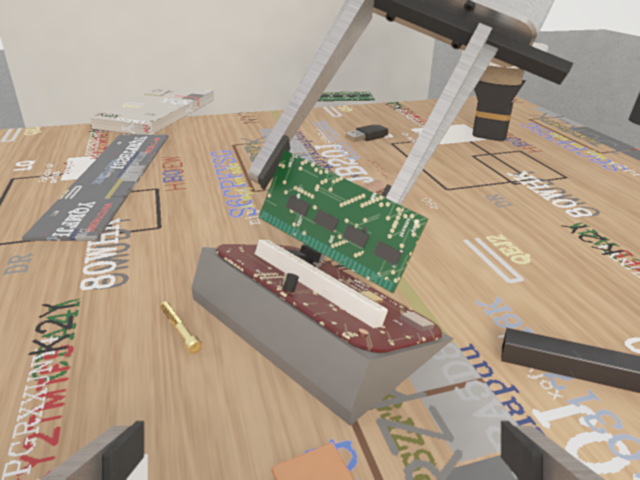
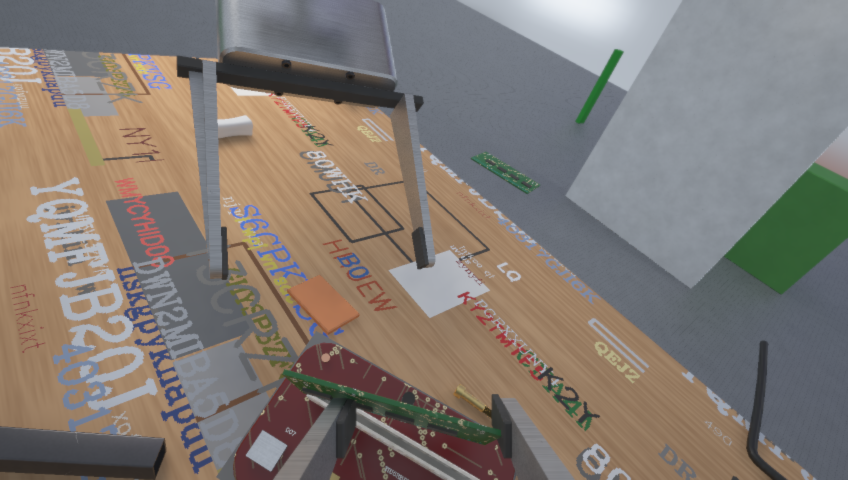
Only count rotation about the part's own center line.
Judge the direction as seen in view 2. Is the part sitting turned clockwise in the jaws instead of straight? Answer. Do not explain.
Yes
